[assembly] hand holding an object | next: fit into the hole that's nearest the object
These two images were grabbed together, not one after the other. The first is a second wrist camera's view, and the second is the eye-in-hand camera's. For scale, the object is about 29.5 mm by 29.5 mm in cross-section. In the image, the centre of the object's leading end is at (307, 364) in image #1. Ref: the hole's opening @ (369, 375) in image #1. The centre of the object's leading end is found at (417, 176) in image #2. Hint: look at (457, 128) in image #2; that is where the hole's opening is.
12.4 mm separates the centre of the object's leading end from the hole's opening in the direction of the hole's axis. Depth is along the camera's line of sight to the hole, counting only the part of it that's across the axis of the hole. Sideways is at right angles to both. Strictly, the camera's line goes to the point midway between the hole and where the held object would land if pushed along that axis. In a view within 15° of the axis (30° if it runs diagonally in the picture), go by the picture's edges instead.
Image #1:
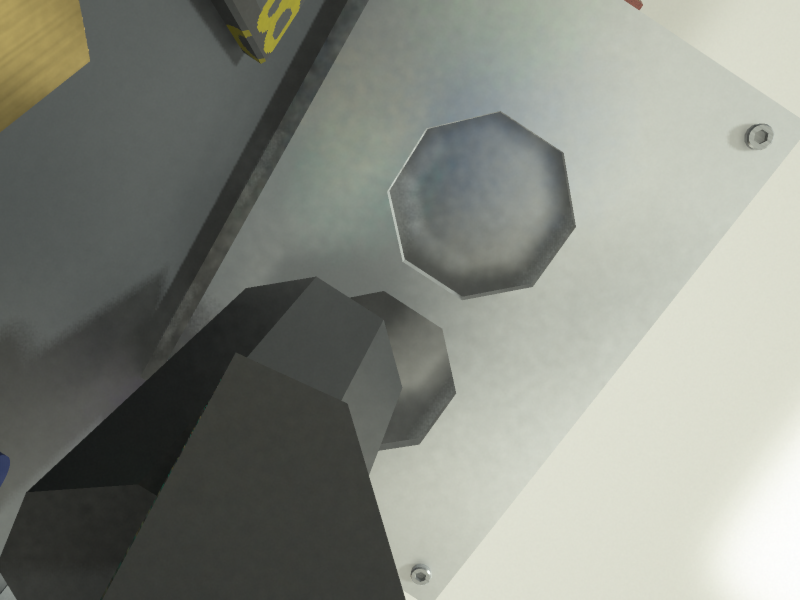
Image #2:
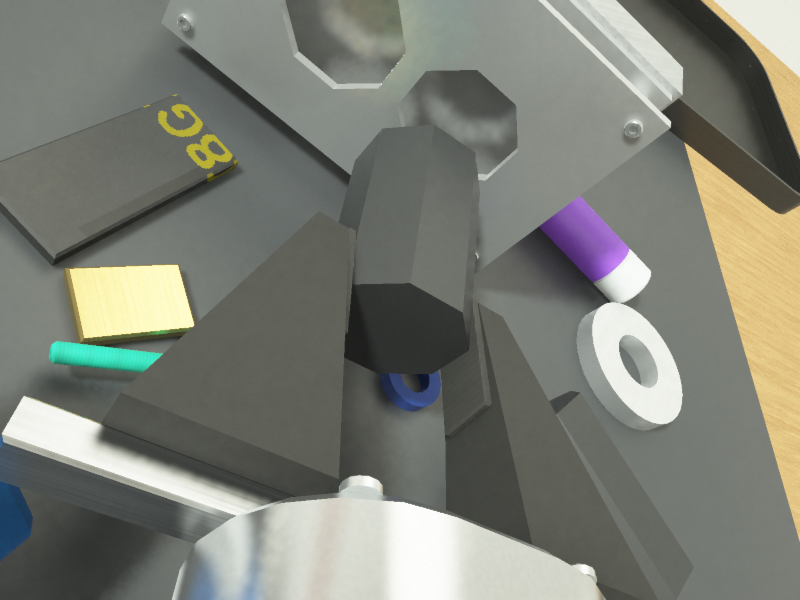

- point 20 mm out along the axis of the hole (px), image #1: (347, 419)
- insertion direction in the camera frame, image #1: [0.12, -0.23, 0.97]
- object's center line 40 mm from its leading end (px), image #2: (397, 301)
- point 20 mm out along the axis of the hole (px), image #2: (435, 171)
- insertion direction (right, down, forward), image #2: [0.31, -0.67, 0.67]
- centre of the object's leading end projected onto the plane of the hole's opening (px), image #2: (431, 150)
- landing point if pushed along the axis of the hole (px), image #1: (325, 342)

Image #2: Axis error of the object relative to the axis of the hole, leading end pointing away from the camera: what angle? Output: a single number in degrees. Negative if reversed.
-1.4

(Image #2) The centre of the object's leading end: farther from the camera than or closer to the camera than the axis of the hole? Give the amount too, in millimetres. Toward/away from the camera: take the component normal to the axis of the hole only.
farther, 9.5 mm

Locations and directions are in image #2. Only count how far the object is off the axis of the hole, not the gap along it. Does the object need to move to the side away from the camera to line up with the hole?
No

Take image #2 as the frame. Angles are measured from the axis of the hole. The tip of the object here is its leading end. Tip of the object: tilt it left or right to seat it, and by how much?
Right by 11.9°

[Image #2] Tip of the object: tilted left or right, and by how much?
Left by 11.9°

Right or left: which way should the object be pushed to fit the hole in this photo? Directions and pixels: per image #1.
It should be pushed to the right.

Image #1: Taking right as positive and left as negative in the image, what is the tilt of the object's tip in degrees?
4.9°

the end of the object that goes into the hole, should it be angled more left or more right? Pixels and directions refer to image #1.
left
